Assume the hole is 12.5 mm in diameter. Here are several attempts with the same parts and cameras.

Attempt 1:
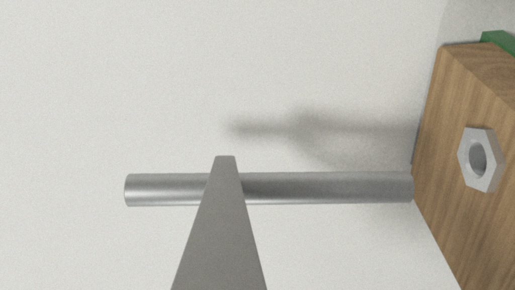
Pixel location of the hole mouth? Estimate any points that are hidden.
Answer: (474, 158)
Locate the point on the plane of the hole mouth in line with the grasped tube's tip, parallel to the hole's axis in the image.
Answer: (478, 181)

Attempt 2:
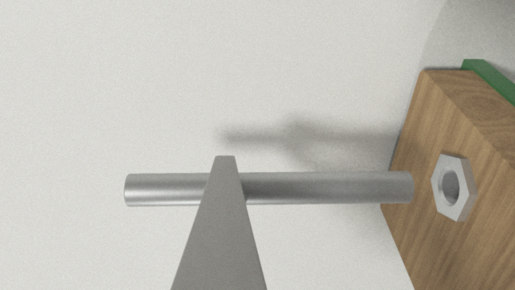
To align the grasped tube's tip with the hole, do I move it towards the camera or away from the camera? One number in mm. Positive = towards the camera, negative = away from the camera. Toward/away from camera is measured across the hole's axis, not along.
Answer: 0
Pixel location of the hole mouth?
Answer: (448, 186)
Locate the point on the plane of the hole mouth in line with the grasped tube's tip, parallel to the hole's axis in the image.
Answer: (448, 186)

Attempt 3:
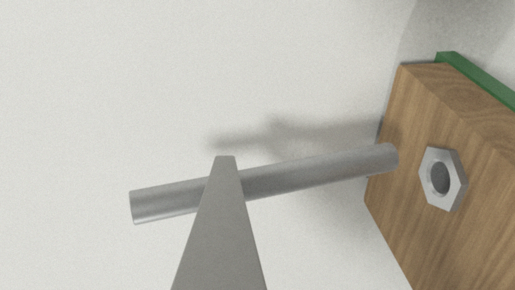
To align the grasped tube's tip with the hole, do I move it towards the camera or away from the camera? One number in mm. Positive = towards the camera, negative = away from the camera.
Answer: 11
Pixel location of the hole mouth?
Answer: (437, 178)
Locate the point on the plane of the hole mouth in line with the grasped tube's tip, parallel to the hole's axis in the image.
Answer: (417, 154)

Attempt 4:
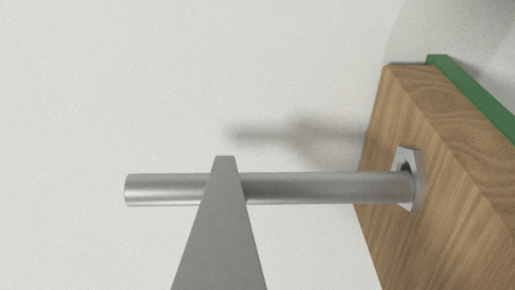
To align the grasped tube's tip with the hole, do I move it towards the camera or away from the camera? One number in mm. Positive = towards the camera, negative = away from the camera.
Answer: -3
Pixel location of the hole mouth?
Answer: (403, 177)
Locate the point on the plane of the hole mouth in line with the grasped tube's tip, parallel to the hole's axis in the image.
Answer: (408, 186)

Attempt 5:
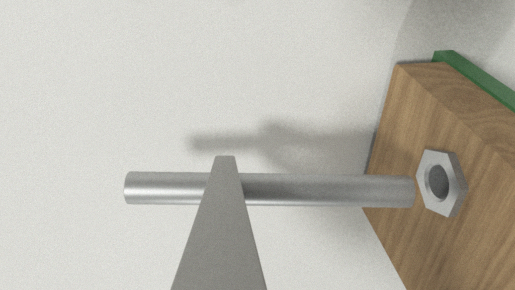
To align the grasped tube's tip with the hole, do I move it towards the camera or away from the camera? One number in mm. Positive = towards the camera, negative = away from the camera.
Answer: 2
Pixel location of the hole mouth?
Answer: (435, 182)
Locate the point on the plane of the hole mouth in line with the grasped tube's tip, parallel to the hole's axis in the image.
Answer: (433, 188)

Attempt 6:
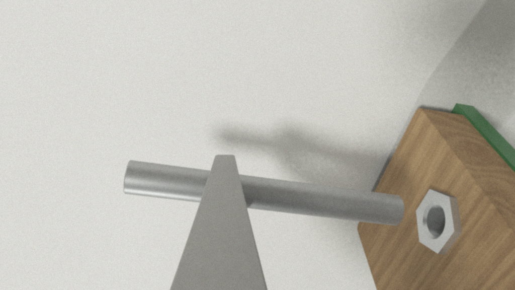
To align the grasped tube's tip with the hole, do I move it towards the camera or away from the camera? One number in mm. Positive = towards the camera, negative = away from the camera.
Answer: -2
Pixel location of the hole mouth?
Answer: (433, 220)
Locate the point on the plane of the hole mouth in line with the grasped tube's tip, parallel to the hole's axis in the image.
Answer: (437, 215)

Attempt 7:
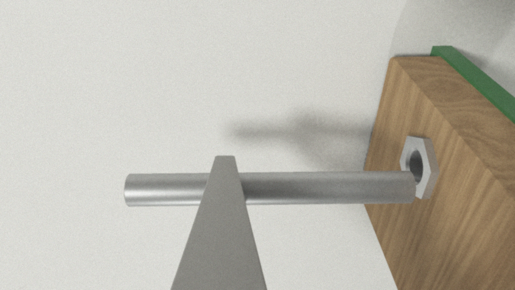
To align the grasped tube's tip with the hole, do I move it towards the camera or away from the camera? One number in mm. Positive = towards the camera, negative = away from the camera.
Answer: -8
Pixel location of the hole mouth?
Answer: (413, 166)
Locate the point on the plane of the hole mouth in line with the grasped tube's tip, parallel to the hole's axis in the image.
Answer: (425, 186)

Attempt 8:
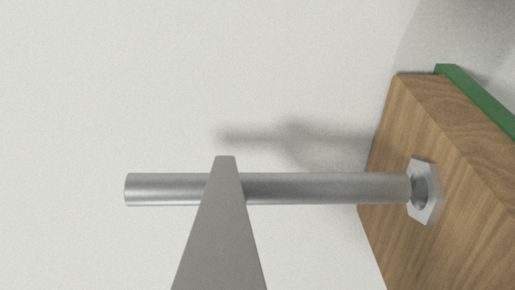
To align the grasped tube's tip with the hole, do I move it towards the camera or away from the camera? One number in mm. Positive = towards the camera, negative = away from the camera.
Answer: 1
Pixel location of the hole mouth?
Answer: (417, 190)
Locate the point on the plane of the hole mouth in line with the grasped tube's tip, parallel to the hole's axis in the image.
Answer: (415, 187)
